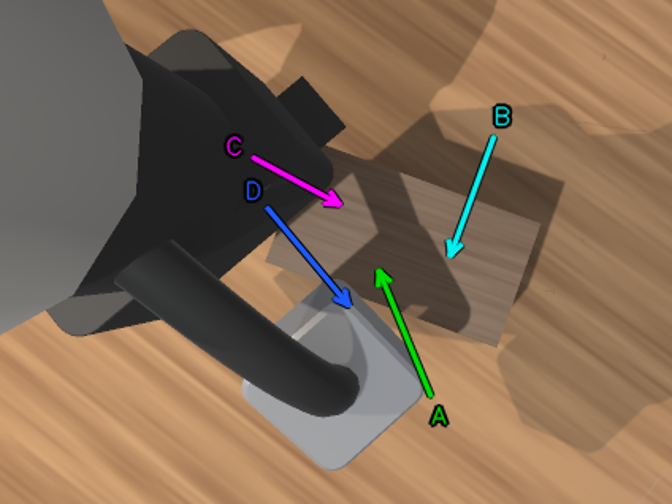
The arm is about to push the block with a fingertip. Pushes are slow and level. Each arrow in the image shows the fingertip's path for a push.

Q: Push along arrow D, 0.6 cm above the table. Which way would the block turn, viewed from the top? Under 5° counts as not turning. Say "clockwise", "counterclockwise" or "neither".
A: counterclockwise
